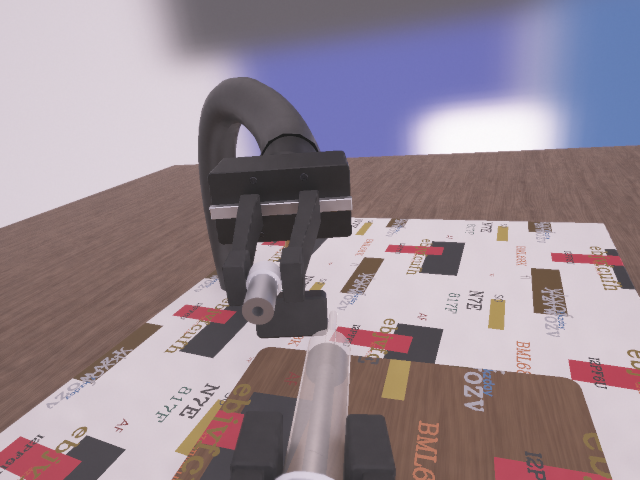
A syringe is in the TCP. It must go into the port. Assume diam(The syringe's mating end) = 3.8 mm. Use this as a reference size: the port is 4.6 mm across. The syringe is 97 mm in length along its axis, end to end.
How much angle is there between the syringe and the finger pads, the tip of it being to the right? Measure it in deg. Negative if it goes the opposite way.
5

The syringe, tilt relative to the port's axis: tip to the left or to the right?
Right

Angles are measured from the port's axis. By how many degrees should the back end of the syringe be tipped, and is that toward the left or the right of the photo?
6°, toward the right.

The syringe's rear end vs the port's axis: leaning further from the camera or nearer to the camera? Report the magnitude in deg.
0 deg
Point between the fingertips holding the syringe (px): x=313, y=446
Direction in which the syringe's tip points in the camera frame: [0.10, -0.39, 0.92]

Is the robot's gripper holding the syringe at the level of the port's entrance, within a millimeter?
Yes
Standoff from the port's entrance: 0.4 mm
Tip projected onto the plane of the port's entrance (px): x=333, y=313
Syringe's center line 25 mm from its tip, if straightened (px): x=336, y=355
